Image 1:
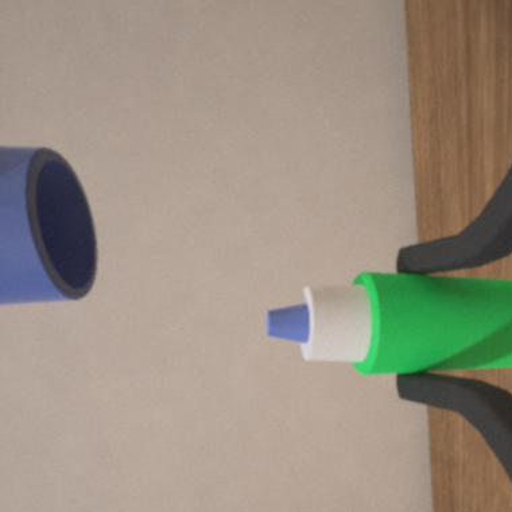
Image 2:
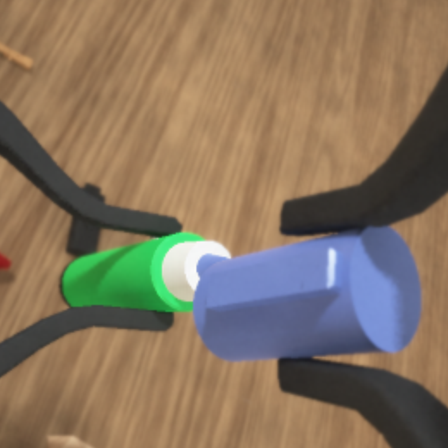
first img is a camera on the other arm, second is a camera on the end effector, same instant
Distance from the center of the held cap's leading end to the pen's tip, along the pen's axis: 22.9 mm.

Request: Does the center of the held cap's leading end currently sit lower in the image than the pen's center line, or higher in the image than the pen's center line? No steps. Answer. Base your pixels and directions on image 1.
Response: higher

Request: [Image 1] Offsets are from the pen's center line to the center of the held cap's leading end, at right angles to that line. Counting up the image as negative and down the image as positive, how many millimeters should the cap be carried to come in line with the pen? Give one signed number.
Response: +12.1 mm

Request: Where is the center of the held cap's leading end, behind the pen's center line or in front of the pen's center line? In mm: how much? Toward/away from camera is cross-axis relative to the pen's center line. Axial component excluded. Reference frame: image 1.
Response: in front, 11.6 mm

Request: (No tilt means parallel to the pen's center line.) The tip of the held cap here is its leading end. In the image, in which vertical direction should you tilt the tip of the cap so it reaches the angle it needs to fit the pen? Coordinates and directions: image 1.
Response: Down

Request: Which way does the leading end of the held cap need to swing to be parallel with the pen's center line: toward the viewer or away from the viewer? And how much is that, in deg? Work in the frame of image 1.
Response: away, 7°

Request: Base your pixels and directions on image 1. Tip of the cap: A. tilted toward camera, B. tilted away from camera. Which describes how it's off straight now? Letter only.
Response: A

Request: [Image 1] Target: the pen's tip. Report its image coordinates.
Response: x=267, y=323

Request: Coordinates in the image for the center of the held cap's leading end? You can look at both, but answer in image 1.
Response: x=69, y=226

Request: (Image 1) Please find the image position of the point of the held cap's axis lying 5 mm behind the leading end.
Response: x=14, y=227

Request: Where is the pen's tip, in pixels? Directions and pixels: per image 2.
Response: x=225, y=266

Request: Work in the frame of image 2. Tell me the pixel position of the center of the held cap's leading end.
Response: x=233, y=310

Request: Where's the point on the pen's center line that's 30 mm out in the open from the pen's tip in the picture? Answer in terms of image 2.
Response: x=320, y=253

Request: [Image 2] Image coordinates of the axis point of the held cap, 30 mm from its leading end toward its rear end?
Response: x=384, y=288

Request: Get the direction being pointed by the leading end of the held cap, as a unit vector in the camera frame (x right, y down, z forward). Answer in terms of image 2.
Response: [-0.76, 0.12, 0.64]

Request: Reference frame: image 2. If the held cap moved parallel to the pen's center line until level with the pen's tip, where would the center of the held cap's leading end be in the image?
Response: x=167, y=312

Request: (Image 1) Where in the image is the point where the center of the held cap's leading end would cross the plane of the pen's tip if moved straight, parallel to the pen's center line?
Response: x=277, y=242
